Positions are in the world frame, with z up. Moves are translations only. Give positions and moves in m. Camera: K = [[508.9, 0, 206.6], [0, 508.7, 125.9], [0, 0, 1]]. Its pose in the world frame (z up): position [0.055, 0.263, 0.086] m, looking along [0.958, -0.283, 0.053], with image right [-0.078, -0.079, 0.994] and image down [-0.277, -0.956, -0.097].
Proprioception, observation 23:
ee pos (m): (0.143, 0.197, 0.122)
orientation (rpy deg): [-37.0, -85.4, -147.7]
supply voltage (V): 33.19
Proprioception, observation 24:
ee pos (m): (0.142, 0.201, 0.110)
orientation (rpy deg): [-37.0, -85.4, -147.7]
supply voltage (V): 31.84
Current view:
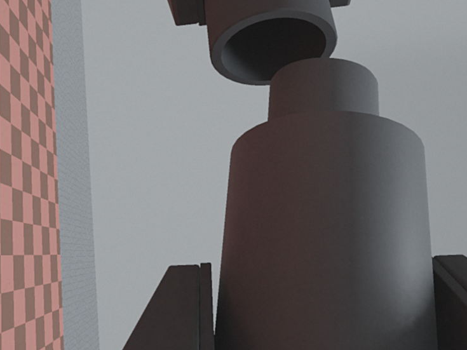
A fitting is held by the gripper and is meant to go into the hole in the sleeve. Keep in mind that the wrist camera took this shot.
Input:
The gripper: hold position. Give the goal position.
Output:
(0.142, 0.201, 0.110)

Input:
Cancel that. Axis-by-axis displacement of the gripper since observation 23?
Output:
(-0.001, 0.004, -0.012)
